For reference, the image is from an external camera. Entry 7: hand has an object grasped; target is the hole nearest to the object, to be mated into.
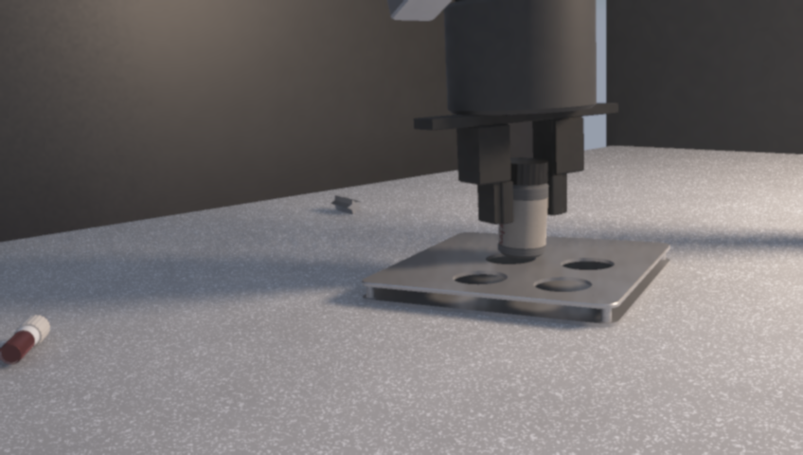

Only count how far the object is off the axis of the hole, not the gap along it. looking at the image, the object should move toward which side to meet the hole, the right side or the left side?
the left side
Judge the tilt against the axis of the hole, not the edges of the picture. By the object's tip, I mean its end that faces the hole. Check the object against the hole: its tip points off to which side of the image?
Left
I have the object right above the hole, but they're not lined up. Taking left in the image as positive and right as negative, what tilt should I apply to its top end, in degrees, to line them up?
3°
